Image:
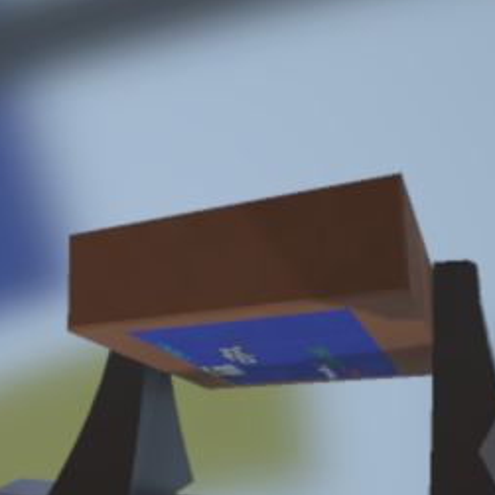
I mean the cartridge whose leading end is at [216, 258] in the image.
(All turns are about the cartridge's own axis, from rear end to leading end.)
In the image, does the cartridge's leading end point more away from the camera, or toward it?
Toward

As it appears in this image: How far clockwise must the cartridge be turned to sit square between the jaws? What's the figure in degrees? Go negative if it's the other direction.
5
